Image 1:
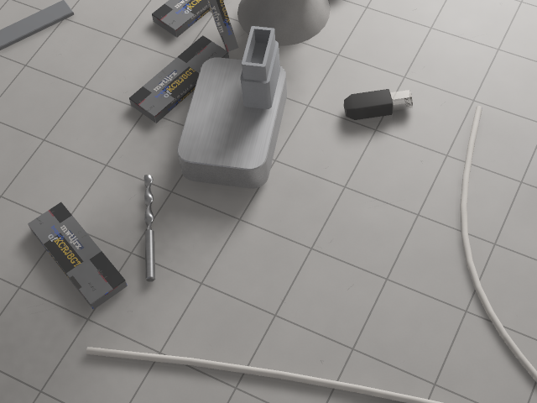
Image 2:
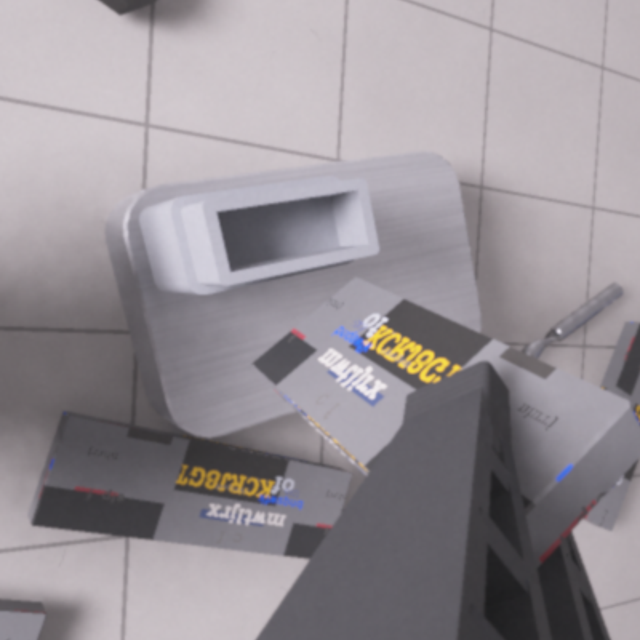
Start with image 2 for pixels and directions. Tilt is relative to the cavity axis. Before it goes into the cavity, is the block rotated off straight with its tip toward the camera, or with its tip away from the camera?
It's rotated with its tip away from the camera.
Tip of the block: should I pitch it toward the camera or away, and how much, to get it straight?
Toward, 1.6°
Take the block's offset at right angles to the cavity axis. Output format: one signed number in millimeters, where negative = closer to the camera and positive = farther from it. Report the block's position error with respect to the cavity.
2.9
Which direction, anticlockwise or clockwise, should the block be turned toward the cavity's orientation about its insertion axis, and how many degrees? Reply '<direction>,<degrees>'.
clockwise,28.2
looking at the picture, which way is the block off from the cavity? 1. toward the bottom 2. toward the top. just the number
1
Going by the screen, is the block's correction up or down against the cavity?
The correction is up on the screen.
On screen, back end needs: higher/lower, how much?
Higher, 11.0°
